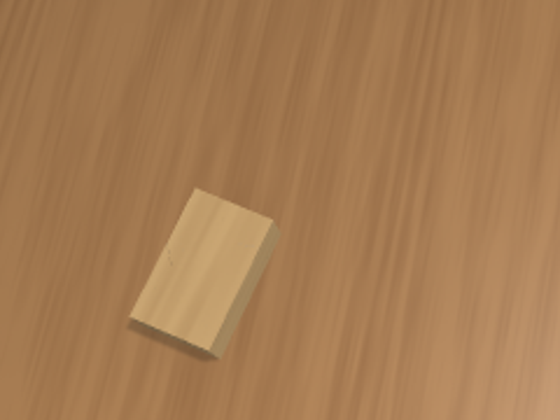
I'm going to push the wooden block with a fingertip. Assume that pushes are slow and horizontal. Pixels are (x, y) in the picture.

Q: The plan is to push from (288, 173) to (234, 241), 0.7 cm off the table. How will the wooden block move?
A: It slides along with almost no turn.
